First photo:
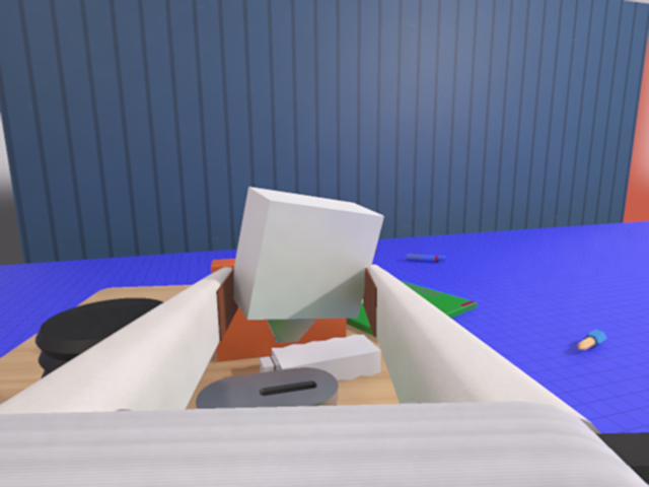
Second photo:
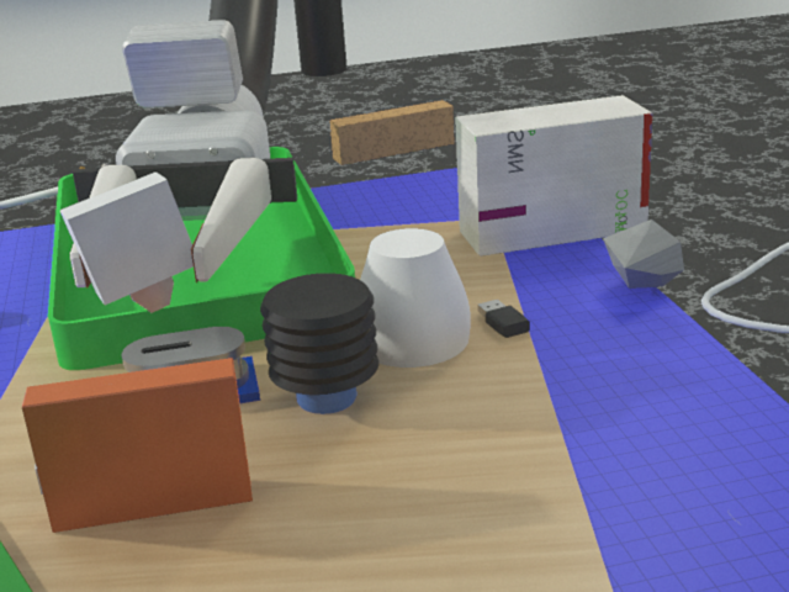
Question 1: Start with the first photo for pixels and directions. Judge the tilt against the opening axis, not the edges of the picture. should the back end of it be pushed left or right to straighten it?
left
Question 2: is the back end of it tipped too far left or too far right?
right
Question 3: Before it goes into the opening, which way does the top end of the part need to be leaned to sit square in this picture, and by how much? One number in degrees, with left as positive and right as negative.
13°
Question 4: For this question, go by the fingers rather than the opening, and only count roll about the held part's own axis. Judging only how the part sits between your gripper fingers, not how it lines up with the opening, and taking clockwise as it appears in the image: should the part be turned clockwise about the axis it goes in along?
Yes
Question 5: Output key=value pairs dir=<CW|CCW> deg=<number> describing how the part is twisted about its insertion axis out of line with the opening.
dir=CCW deg=14
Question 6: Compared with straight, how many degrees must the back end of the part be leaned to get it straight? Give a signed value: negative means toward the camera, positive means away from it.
+3°
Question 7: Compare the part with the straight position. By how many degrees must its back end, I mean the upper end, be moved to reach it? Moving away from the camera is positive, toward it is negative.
+3°
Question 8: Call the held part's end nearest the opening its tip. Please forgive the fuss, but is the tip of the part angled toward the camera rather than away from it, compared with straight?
No
